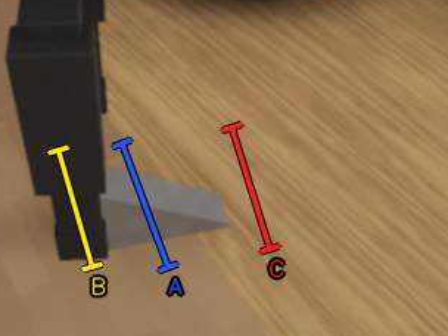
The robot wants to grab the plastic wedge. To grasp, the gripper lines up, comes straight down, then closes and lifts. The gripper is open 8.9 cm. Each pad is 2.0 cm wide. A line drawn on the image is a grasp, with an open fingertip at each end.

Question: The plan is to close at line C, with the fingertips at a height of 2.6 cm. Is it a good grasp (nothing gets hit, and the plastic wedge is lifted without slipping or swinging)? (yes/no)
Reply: no
